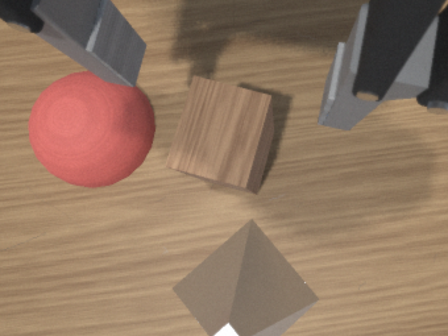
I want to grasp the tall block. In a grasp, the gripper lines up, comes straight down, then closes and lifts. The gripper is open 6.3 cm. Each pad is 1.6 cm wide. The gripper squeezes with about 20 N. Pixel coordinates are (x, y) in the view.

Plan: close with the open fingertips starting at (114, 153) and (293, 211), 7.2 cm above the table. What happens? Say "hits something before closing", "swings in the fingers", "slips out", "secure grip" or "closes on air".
closes on air
